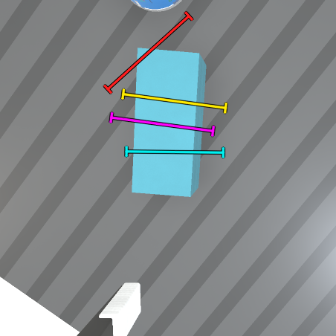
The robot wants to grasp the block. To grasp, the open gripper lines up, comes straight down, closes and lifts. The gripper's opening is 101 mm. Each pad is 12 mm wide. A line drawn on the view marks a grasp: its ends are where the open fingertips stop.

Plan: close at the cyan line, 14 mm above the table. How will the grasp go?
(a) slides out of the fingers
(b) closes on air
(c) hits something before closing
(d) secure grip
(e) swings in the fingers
d
